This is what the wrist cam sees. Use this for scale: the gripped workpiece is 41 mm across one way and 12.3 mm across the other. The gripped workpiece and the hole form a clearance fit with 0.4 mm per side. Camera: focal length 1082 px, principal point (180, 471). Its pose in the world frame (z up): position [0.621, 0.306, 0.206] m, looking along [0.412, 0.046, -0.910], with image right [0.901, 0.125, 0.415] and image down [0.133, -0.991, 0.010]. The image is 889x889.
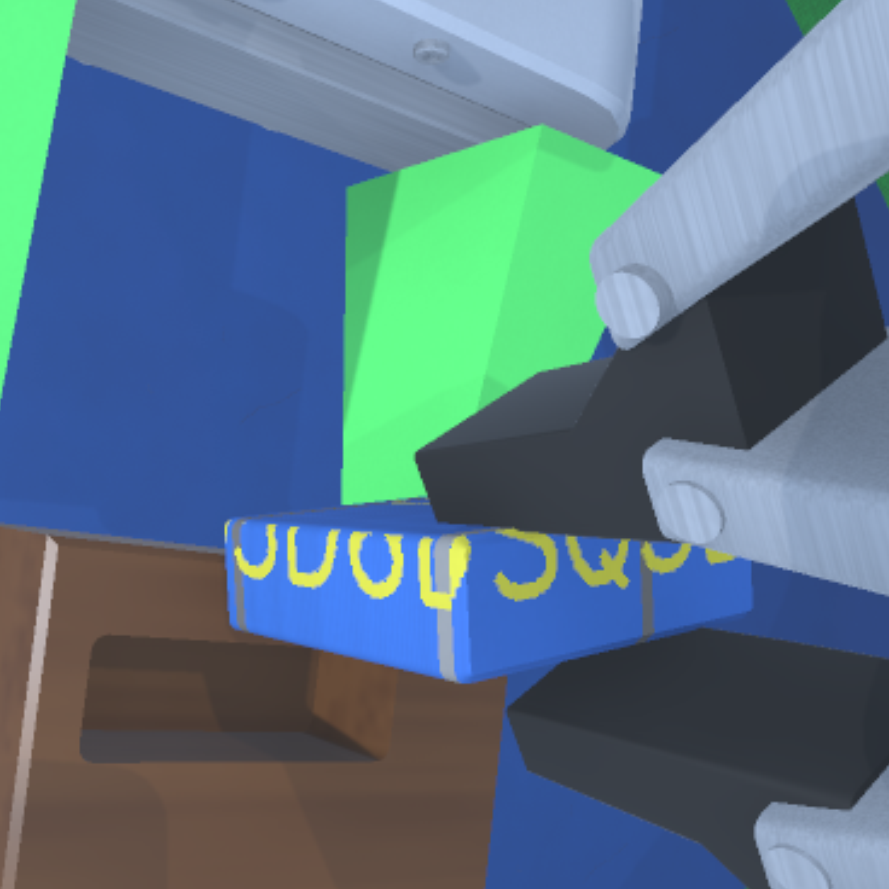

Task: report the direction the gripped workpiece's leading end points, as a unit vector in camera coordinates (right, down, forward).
[-0.51, -0.01, 0.86]
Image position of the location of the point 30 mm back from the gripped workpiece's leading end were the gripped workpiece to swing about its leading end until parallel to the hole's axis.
(572, 580)
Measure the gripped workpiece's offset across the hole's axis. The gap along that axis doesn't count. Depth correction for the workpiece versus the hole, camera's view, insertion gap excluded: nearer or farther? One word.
nearer
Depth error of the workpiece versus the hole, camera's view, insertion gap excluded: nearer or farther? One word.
farther
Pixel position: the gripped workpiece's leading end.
(366, 553)
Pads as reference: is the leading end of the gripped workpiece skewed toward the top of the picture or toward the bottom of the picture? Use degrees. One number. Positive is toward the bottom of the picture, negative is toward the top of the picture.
0
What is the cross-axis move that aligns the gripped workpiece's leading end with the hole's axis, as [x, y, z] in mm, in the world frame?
[-13.5, -18.1, 1.5]
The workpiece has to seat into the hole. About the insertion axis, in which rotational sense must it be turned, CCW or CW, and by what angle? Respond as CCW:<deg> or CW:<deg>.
CW:12
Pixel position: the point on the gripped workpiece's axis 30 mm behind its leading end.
(574, 576)
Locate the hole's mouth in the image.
(253, 702)
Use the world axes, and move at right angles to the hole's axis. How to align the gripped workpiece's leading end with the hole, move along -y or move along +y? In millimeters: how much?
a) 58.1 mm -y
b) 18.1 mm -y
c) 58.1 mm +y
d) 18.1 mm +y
b
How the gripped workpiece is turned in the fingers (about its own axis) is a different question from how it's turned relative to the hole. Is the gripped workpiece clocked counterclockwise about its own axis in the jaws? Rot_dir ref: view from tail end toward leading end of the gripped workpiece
no
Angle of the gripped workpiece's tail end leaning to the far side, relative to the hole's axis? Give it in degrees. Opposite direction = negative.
0
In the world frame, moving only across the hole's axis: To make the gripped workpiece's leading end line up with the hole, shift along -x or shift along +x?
-x
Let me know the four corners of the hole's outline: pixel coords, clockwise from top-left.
(93, 633), (400, 652), (388, 761), (76, 763)
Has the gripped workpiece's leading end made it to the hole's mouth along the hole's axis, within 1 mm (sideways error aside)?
yes
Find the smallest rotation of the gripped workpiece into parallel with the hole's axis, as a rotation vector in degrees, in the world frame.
[1, 0, 0]
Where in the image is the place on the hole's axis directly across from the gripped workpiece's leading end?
(254, 703)
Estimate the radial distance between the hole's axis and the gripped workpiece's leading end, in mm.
22.7 mm
